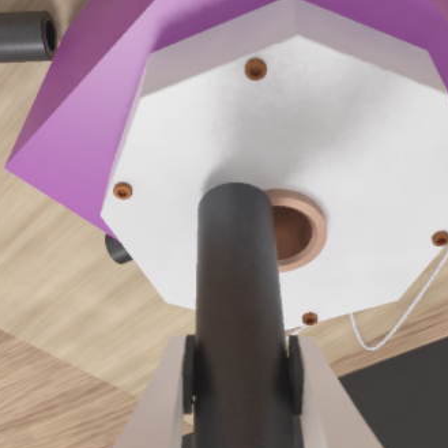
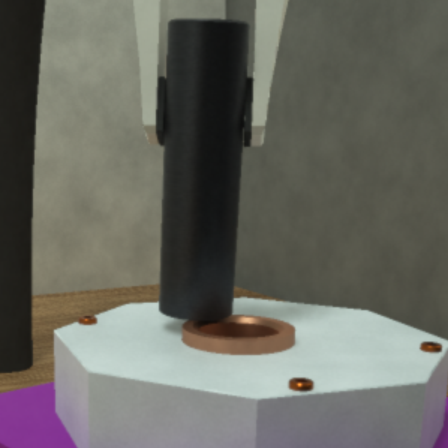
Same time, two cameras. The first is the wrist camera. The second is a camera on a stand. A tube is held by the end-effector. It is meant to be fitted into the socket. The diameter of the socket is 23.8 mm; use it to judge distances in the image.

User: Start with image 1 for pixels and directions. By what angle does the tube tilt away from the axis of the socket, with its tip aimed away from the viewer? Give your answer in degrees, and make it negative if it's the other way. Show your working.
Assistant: If it were straight, the tube would be seen about 40° from end-on
It's seen about 44° from end-on
Its back end leans 44 - 40 = 4° away from the viewer, so its tip points toward the viewer
=> -4
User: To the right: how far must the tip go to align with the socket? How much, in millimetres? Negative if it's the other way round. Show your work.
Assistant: Tip at (235, 210), socket at (275, 237)
Gap along the axis ≈ 1.7 mm
Pushed straight in, it lands at (234, 206)
Its miss has a component of 39.4 px to the left
Scale that way ≈ 3.2 px/mm
Offset = 39.4 / 3.2 = 12.3 mm
=> 12.3
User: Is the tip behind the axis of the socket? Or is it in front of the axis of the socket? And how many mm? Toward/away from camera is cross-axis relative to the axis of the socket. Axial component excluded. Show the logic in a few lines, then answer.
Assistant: Image 1: tip at (235, 210), socket at (275, 237)
Image 2: tip at (195, 310), socket at (238, 326)
Let g be the gap along the axis, d the offset away from image 1's camera, and s the offset to the right in image 1
s ≈ -12.3 mm
In image 1 it looks -9.1 mm out along the axis: 0.68 g + 0.73 d + 0.03 s = -9.1
In image 2 it looks 4.5 mm out along the axis: 0.97 g - 0.23 d + 0.02 s = 4.5
Solving: g = 1.7 mm, d = -13.5 mm
=> 13.5 mm in front
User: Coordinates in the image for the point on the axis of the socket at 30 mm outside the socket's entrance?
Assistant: (281, 309)
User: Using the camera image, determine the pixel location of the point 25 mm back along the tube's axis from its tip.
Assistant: (237, 273)
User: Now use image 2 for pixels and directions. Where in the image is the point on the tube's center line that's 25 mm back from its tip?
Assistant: (199, 229)
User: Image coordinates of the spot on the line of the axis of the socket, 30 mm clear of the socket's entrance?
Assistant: (242, 223)
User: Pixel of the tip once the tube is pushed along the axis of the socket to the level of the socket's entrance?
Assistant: (195, 316)
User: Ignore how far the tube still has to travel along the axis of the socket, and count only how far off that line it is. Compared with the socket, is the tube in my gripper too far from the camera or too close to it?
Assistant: It's too far from the camera.
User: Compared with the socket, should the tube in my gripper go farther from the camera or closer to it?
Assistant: It should go closer to the camera.
